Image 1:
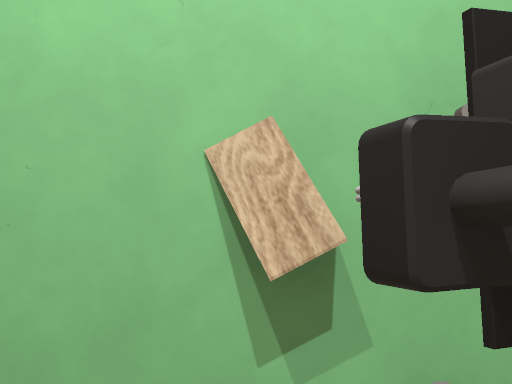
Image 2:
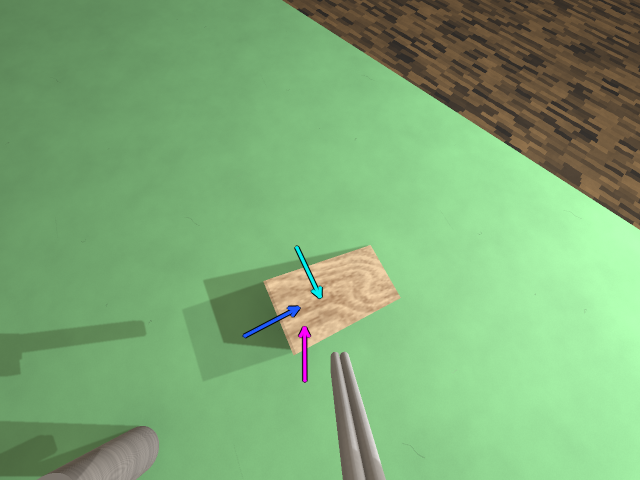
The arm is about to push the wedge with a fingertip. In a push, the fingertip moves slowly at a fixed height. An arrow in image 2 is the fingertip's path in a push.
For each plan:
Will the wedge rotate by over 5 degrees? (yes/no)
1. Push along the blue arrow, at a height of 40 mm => no
